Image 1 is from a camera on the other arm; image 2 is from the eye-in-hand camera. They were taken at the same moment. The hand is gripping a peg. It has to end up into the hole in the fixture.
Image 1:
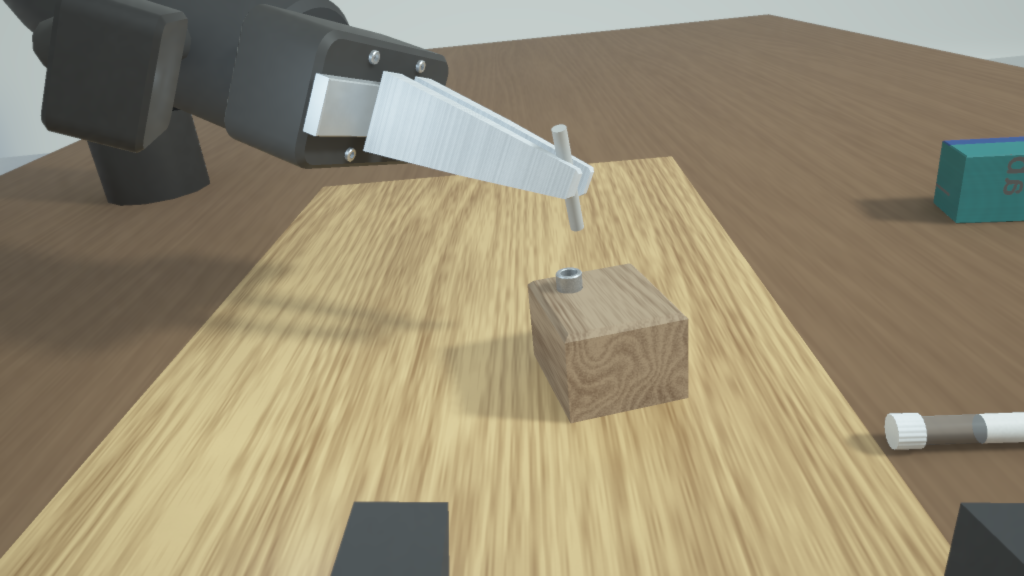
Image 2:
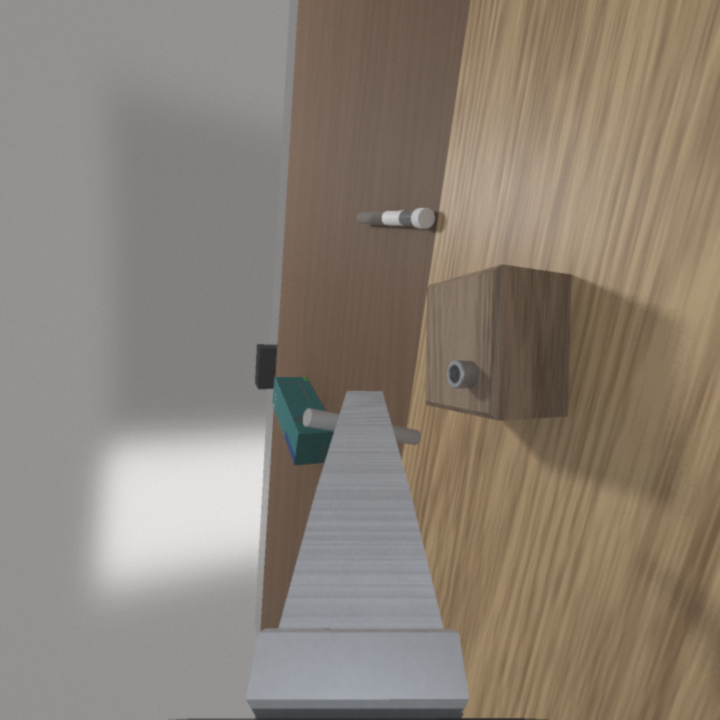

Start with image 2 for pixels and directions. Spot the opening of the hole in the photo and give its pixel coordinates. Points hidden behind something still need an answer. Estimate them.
(454, 374)
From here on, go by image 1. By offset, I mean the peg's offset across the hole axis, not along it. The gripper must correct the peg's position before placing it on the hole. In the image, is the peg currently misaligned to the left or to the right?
To the right
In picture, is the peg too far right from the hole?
Yes
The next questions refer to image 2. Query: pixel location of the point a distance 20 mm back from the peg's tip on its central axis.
(368, 428)
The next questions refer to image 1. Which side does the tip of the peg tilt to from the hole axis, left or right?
Right
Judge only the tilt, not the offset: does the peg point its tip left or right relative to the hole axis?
Right
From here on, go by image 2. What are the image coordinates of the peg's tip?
(415, 437)
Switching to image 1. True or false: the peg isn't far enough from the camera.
False
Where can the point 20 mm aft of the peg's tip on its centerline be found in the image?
(568, 182)
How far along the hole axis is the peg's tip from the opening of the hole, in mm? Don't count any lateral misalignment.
8 mm
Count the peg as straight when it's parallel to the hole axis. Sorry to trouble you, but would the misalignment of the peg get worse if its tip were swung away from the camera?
Yes
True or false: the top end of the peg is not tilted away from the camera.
True
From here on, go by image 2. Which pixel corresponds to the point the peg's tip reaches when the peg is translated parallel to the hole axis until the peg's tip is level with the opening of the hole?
(434, 436)
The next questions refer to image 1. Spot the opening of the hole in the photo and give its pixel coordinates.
(568, 272)
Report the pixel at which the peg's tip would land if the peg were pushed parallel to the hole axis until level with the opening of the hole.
(578, 246)
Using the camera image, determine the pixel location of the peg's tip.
(577, 227)
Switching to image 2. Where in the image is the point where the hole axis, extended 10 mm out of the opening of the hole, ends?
(427, 374)
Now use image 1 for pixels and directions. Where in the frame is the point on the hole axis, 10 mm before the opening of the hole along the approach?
(566, 245)
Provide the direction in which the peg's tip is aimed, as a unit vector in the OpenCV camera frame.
[0.20, 0.75, 0.63]
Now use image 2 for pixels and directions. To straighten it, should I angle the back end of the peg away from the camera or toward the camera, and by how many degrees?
Away from the camera, 12 degrees
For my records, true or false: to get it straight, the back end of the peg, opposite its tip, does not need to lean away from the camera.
False
